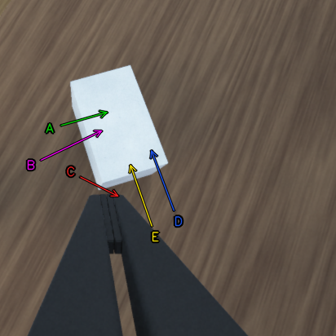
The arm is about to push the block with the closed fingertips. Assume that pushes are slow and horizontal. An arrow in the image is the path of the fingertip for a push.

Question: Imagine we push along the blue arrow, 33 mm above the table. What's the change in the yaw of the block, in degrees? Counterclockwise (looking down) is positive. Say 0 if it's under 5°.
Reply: 8
